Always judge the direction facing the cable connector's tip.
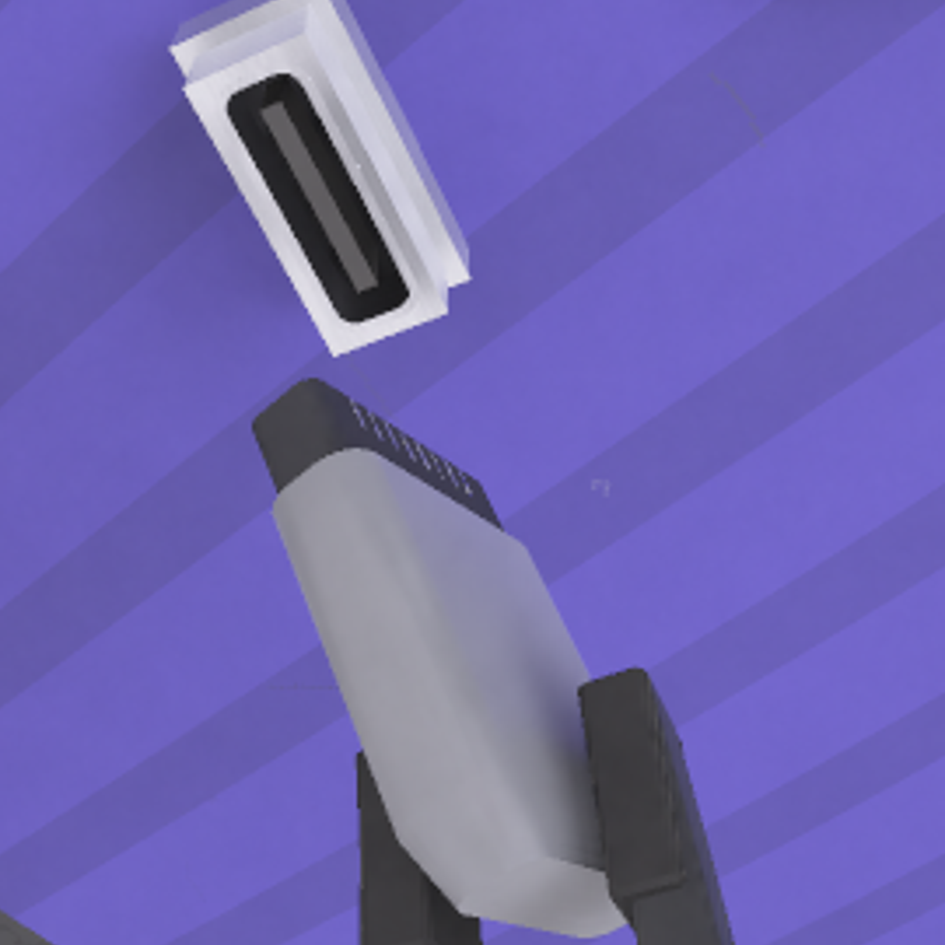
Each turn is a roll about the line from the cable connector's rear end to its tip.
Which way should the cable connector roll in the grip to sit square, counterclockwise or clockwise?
counterclockwise
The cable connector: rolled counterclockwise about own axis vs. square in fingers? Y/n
no
